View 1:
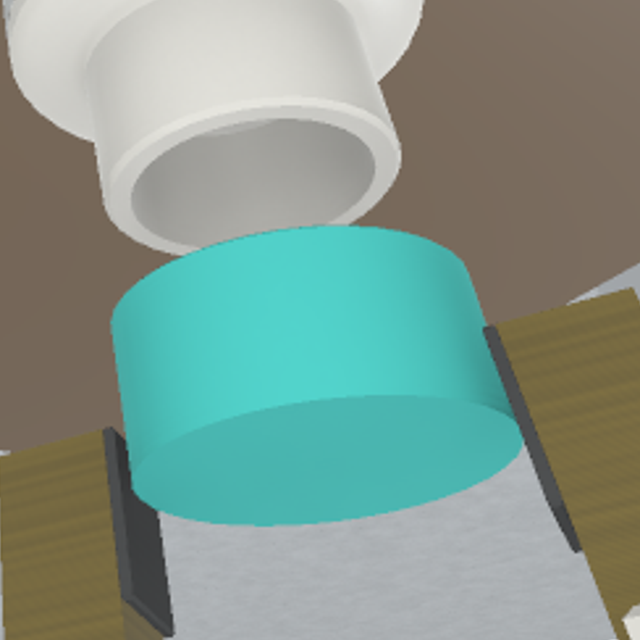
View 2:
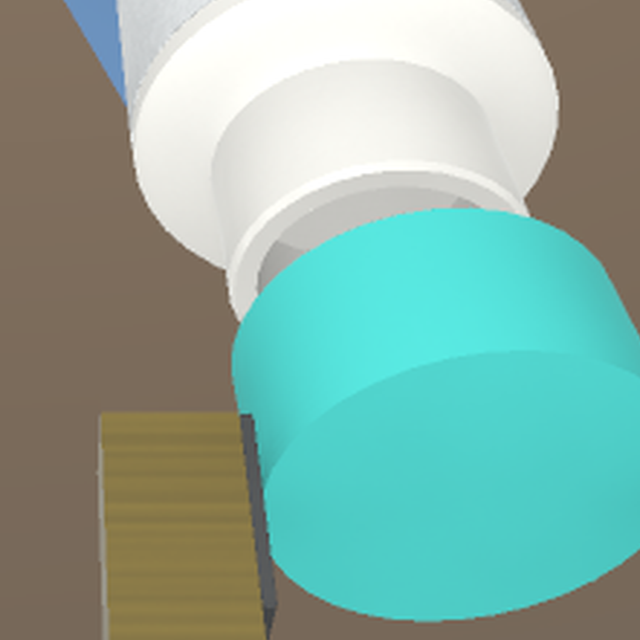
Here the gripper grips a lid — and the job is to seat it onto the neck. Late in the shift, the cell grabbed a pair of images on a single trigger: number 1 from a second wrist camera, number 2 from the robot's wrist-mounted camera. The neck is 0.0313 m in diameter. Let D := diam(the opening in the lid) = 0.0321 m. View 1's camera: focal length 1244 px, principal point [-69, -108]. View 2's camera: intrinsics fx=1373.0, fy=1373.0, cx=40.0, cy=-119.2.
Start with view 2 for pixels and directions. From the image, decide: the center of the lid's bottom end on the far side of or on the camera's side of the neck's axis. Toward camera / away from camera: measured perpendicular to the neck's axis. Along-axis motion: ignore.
Camera's side
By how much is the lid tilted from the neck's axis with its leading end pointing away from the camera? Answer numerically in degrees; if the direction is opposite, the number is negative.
1
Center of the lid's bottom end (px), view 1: [286, 308]
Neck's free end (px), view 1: [251, 188]
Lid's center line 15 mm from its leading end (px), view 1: [322, 463]
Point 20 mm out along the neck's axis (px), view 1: [299, 375]
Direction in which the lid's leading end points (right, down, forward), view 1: [-0.03, -0.74, 0.68]
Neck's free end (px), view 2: [383, 278]
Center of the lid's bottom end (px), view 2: [422, 346]
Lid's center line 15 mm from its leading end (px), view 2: [472, 492]
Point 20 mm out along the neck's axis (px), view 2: [434, 454]
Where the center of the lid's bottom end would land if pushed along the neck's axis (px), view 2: [393, 250]
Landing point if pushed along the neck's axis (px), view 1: [259, 205]
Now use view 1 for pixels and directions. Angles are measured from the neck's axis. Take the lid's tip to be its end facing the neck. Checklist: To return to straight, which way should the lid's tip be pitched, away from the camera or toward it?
The tip should be pitched 2° away from the camera.
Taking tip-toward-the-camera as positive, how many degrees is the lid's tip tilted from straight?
2 degrees
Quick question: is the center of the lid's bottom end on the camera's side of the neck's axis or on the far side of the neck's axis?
Far side
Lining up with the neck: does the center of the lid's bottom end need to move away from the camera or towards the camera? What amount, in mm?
Towards, 4 mm
